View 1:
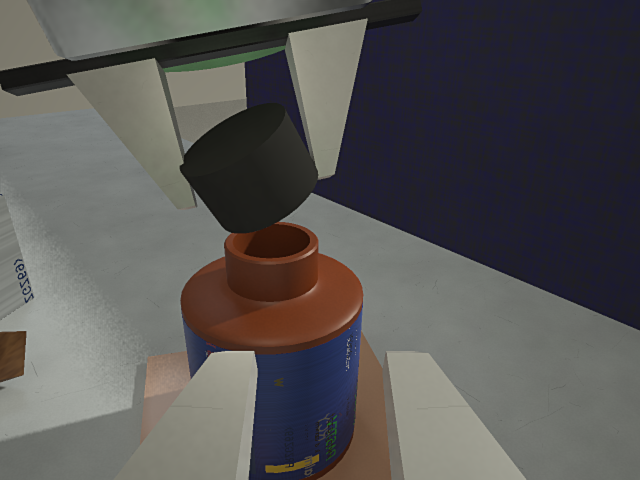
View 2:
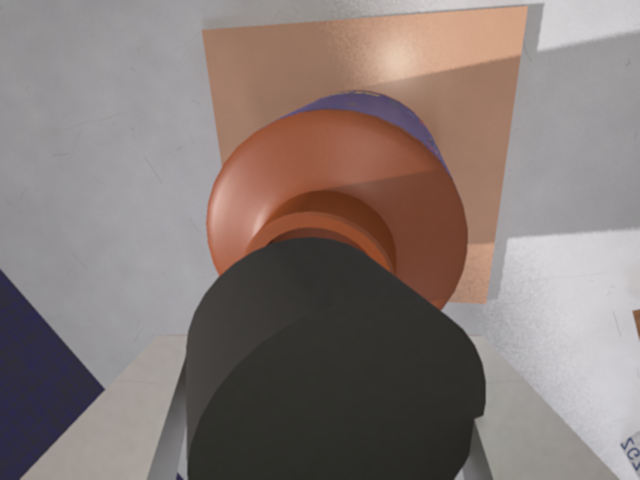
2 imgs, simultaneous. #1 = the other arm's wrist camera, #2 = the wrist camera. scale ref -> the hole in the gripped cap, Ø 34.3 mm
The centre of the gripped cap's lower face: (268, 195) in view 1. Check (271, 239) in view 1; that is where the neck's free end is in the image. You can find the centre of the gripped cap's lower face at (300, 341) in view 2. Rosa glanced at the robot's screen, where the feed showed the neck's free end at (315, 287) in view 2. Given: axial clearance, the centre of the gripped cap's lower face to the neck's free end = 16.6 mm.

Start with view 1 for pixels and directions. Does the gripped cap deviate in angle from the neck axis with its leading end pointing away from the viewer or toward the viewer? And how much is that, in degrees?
10° away

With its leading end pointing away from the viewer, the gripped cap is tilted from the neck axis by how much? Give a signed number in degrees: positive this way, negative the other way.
10

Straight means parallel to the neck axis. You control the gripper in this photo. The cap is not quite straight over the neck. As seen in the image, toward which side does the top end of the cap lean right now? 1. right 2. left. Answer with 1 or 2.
2

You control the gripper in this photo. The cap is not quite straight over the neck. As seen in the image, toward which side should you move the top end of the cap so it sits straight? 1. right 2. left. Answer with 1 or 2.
1

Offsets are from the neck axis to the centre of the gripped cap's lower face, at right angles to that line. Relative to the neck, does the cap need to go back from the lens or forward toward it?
Forward toward the lens, 0.8 mm.
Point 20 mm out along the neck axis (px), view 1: (269, 186)
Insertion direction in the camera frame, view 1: [-0.02, 0.90, 0.44]
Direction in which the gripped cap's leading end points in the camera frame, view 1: [0.42, 0.70, 0.58]
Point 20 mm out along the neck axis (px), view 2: (293, 349)
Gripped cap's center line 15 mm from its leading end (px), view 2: (329, 396)
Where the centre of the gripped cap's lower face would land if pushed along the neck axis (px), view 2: (317, 291)
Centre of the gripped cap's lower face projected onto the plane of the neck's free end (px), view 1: (270, 239)

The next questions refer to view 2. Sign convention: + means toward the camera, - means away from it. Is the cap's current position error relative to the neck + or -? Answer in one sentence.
The error is -.

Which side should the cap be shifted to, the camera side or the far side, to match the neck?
The camera side, 0.7 mm.
